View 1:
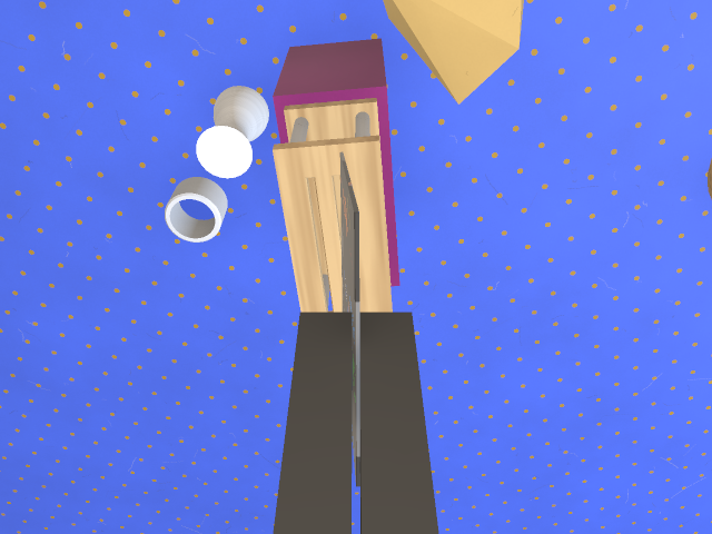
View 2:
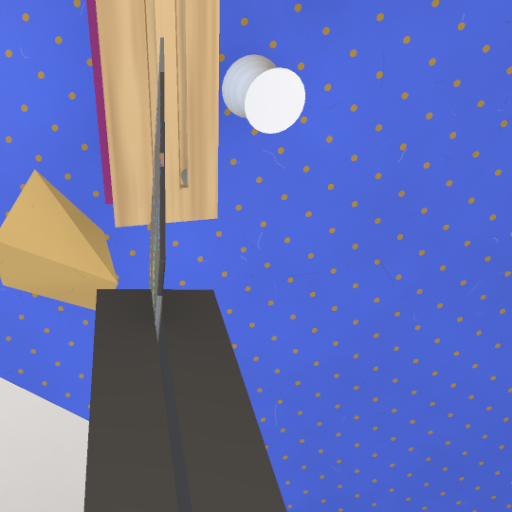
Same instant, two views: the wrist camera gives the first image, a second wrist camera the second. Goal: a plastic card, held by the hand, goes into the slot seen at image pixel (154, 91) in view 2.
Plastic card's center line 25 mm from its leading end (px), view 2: [155, 193]
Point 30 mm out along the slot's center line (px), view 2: [162, 108]
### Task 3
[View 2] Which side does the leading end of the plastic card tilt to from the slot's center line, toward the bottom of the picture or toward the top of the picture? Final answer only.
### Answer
Up
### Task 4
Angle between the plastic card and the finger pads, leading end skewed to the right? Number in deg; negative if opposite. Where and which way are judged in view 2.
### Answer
3
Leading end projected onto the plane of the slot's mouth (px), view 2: [153, 134]
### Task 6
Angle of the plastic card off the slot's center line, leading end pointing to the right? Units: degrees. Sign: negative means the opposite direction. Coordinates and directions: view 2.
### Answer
3
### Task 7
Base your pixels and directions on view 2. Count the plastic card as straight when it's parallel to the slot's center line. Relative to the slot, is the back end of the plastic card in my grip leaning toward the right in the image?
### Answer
No
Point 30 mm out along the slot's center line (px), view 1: [342, 305]
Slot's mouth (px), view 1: [344, 251]
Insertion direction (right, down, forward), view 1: [0.01, -0.55, 0.83]
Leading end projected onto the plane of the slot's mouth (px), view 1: [343, 221]
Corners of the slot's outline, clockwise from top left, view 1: [332, 176], [339, 176], [355, 316], [349, 316]
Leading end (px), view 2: [156, 143]
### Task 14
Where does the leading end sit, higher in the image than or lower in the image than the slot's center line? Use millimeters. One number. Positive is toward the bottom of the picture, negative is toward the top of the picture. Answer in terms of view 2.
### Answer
11
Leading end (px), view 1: [342, 240]
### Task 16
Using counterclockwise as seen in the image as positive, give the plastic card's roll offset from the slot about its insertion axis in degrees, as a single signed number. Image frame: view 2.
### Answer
-5
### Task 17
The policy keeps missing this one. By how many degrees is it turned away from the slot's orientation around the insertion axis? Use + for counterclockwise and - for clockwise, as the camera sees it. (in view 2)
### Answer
-5°
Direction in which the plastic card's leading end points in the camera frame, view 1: [-0.05, -0.29, 0.96]
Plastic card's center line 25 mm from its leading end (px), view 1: [345, 263]
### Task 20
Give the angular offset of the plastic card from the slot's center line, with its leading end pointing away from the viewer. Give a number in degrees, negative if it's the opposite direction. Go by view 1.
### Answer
17
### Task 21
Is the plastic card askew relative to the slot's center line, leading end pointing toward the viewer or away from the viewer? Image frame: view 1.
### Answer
Away
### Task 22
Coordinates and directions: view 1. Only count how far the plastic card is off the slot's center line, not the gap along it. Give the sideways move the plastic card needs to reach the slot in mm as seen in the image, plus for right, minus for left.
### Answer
+1 mm
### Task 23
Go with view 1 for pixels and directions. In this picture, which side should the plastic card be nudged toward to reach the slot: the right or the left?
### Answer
It should be nudged toward the right.
